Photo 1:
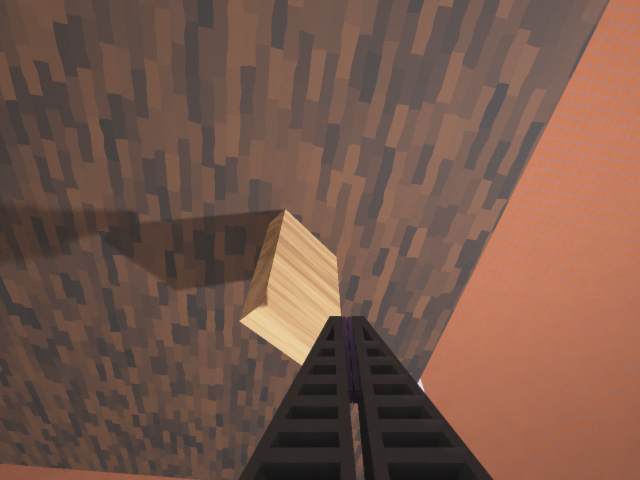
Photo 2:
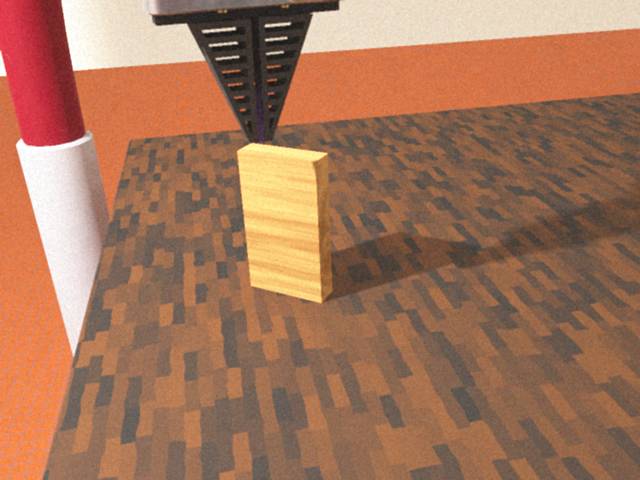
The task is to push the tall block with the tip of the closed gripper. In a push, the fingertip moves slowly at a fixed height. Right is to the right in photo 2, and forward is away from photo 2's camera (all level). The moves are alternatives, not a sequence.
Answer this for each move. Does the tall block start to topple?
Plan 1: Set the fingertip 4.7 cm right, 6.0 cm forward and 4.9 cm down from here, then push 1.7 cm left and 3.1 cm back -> Yes.
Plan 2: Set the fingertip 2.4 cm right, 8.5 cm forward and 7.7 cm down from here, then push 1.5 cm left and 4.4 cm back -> Yes.
